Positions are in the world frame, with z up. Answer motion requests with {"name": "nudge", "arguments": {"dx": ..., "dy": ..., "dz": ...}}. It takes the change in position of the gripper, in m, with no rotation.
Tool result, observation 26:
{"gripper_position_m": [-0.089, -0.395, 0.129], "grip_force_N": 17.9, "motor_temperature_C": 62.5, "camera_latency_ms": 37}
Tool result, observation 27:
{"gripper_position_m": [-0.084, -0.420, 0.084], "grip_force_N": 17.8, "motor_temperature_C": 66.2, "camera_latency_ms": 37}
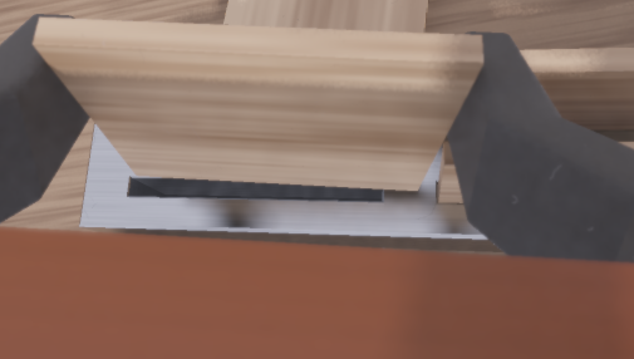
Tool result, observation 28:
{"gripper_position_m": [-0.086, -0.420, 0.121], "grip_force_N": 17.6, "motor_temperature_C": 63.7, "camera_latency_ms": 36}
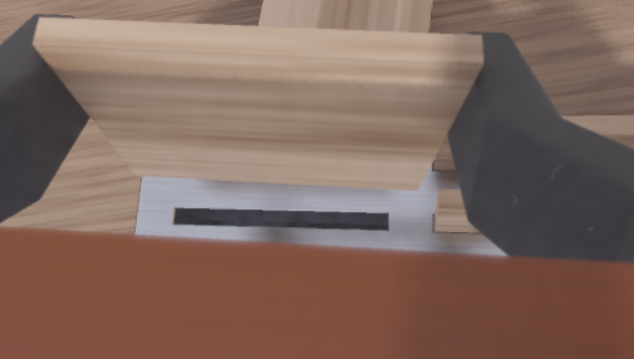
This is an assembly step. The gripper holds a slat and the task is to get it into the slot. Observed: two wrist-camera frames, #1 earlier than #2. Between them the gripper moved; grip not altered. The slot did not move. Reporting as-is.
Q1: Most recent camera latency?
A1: 36 ms
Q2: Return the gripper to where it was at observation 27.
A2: {"name": "nudge", "arguments": {"dx": 0.002, "dy": 0.000, "dz": -0.037}}
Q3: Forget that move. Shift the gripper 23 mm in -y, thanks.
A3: {"name": "nudge", "arguments": {"dx": 0.000, "dy": -0.023, "dz": 0.000}}
